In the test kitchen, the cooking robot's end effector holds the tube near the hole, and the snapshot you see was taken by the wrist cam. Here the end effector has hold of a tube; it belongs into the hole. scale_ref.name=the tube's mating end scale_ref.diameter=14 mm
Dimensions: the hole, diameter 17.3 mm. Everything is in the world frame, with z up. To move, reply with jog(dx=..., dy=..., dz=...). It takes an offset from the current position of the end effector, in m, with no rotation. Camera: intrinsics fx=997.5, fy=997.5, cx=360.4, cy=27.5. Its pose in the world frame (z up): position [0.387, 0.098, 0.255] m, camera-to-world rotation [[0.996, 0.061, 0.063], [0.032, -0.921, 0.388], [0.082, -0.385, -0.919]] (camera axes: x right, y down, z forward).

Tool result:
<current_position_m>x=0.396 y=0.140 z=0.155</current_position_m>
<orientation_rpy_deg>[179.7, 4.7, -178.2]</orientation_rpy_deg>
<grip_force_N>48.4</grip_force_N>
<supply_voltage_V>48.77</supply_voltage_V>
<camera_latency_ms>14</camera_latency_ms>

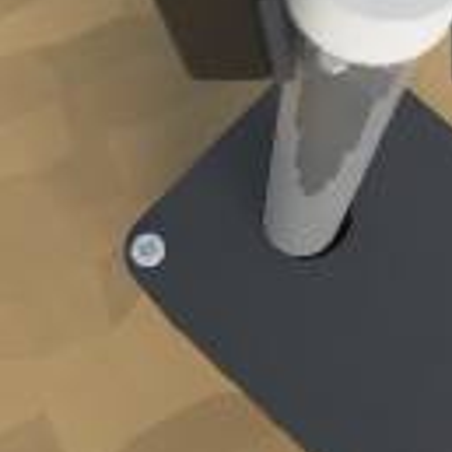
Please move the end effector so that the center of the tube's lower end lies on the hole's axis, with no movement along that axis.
jog(dx=0.001, dy=0.002, dz=0.000)

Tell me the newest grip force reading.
48.4 N
